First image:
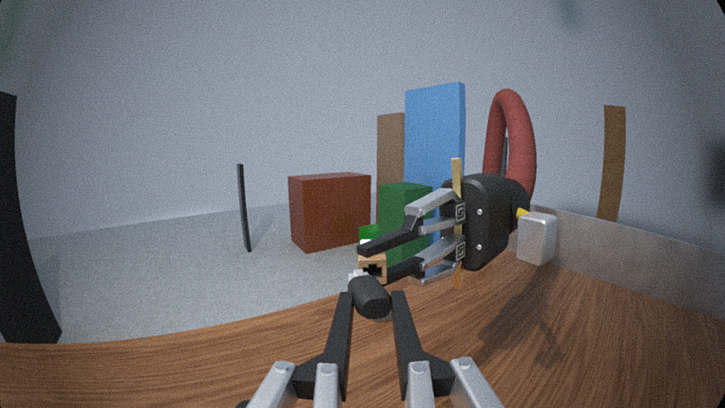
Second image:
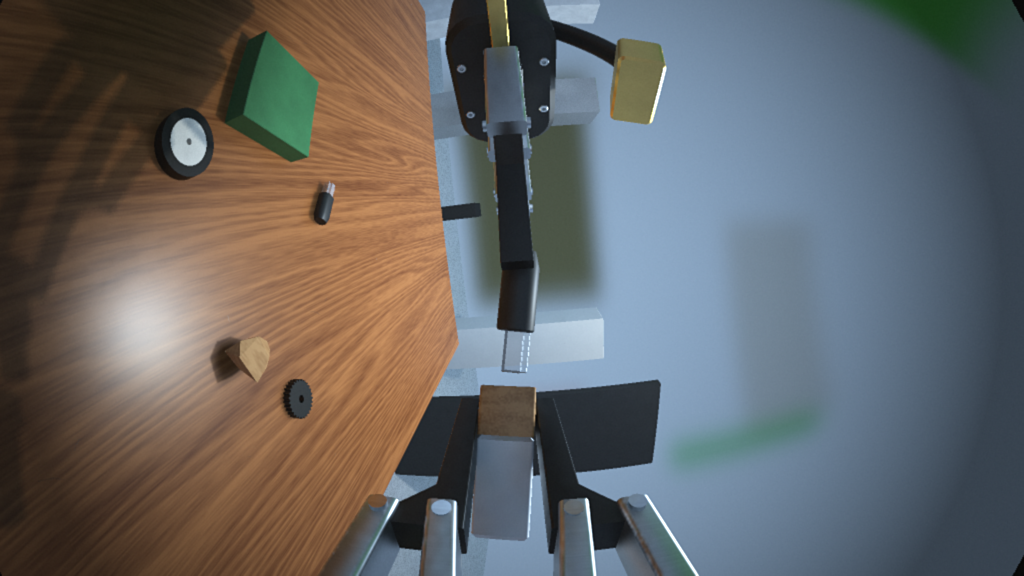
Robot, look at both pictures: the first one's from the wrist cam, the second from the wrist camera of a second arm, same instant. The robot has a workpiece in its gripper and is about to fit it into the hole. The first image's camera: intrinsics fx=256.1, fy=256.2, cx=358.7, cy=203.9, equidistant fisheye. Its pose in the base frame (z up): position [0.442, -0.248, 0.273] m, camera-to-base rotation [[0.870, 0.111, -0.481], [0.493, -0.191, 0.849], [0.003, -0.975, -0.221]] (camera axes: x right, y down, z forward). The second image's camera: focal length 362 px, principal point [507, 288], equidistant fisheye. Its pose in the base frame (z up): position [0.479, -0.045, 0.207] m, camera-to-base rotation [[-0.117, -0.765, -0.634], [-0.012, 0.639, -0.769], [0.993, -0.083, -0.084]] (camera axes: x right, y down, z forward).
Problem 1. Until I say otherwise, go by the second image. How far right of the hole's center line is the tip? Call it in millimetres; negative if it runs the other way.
0.3
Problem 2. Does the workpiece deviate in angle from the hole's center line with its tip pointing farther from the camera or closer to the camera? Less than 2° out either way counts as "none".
farther
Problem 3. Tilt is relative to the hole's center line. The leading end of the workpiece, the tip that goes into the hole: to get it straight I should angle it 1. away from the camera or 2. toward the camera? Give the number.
2
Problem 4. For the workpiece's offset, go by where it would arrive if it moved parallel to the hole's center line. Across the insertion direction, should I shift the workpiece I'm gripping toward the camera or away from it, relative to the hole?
I should shift it toward the camera.
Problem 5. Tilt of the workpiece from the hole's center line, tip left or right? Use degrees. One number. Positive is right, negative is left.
-3
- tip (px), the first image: [357, 277]
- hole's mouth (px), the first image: [372, 272]
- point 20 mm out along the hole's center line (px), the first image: [372, 285]
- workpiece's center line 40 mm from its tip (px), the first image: [374, 304]
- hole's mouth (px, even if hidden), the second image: [509, 389]
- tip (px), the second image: [511, 371]
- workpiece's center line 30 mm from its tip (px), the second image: [519, 291]
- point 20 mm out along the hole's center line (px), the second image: [512, 333]
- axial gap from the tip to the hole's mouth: 7.8 mm
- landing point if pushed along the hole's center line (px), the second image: [510, 392]
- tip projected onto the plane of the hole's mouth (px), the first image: [358, 273]
